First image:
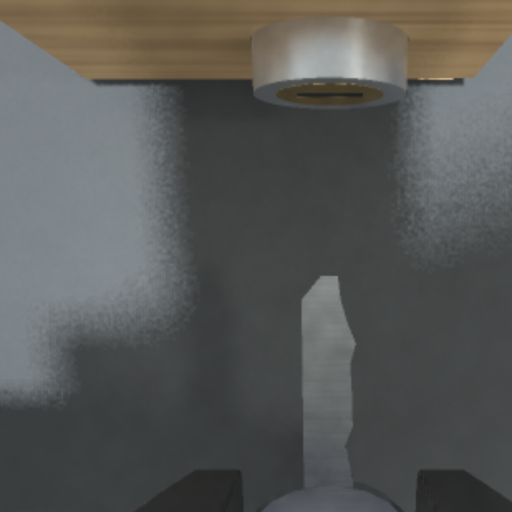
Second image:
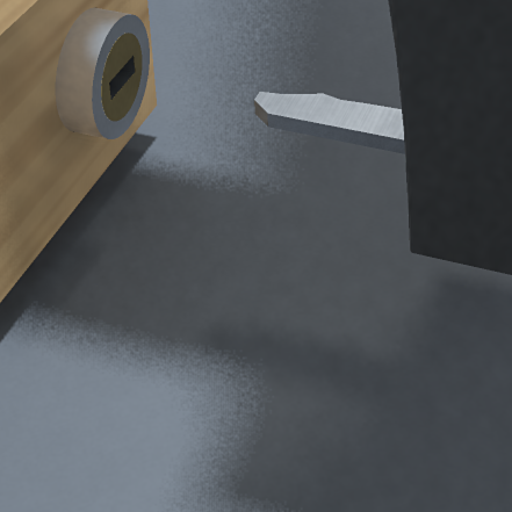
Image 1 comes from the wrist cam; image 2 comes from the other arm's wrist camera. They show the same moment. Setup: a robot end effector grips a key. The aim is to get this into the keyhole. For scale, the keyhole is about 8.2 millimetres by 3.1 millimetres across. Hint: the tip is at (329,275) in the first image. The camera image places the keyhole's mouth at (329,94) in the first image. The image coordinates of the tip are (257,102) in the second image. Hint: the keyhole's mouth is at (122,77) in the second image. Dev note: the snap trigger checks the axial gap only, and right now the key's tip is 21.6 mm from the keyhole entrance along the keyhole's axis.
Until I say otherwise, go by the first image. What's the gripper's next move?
It's lined up and straight, so guide it straight in.
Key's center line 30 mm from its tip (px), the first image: (329,488)
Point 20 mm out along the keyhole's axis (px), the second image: (247,101)
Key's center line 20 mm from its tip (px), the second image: (391,128)
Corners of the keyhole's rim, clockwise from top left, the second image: (133,54), (135,72), (110,100), (108,82)
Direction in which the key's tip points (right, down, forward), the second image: [-0.95, -0.19, 0.26]
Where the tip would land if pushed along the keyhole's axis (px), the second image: (121,75)
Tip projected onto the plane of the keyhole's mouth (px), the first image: (329,94)
